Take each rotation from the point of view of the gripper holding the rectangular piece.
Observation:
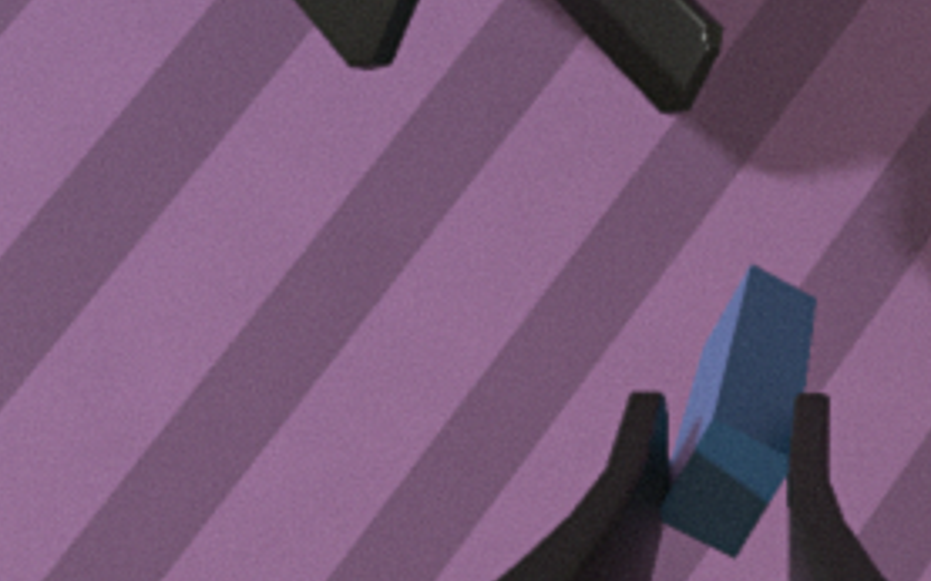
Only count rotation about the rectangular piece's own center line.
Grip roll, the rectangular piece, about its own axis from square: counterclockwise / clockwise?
clockwise
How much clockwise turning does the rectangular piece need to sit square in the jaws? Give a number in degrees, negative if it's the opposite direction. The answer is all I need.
-29
